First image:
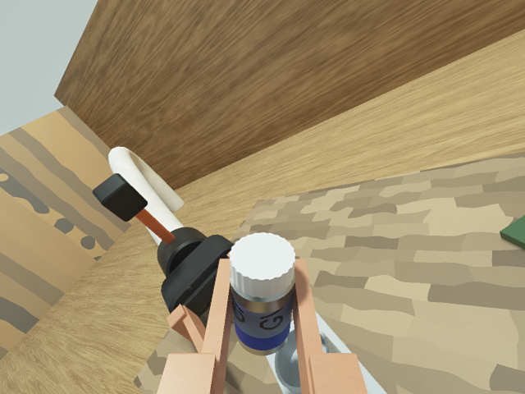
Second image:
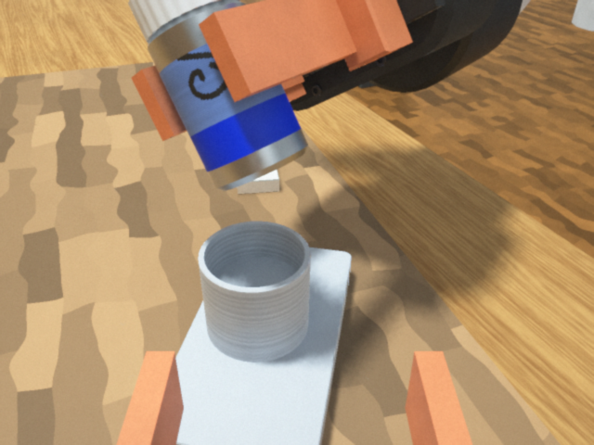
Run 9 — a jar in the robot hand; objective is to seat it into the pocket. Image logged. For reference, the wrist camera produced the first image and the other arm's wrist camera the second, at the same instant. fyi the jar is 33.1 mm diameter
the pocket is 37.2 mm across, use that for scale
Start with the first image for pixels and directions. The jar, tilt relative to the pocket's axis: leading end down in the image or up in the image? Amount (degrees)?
Down, 24°
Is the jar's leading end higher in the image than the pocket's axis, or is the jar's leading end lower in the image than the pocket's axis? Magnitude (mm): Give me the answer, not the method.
Lower, 4.3 mm
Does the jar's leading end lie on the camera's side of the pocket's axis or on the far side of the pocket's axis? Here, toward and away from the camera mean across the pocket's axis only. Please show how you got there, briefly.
The first image: leading end at (262, 328), pocket at (300, 354)
The second image: leading end at (264, 171), pocket at (254, 253)
Let g be the gap along the axis, d the offset away from the first image's camera, and s the offset downward in the first image
s ≈ 4.3 mm
In the first image it looks 25.2 mm out along the axis: 0.61 g + 0.79 d - 0.01 s = 25.2
In the second image it looks 26.3 mm out along the axis: 0.78 g - 0.63 d - 0.03 s = 26.3
Solving: g = 36.8 mm, d = 3.6 mm
=> Far side
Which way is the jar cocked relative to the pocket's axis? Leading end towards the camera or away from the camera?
Away
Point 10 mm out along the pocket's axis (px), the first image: (292, 346)
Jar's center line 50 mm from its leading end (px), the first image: (262, 271)
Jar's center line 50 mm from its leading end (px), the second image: (194, 23)
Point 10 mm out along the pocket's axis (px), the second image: (253, 231)
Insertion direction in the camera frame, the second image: [-0.01, 0.81, 0.58]
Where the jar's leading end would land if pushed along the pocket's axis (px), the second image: (266, 258)
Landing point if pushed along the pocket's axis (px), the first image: (293, 356)
